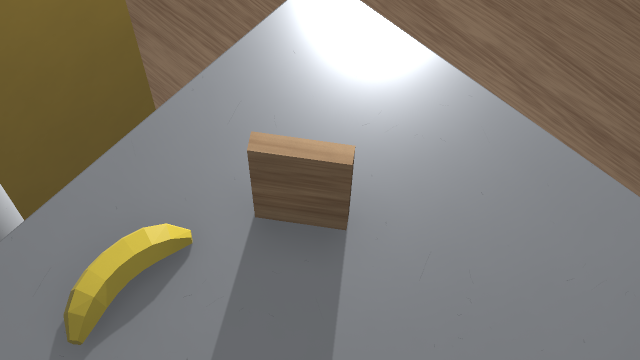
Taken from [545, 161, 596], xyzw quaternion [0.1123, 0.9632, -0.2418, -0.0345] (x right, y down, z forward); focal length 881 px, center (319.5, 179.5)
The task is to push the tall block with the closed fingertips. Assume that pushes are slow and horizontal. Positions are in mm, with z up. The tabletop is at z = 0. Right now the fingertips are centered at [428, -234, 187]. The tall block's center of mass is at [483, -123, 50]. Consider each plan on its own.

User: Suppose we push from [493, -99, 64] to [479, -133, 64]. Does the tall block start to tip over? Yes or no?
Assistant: Yes

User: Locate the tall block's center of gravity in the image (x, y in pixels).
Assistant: [301, 183]

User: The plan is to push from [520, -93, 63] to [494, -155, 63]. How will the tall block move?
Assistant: It starts to tip over.
